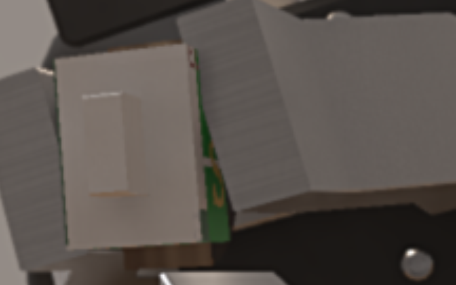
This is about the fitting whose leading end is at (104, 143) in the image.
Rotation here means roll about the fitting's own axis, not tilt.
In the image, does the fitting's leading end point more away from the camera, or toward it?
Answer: Toward

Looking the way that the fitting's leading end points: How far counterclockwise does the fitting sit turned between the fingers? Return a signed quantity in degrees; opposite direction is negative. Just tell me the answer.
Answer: 12

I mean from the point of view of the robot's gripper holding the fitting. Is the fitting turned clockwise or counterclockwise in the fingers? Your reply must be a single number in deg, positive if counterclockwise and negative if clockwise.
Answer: 12
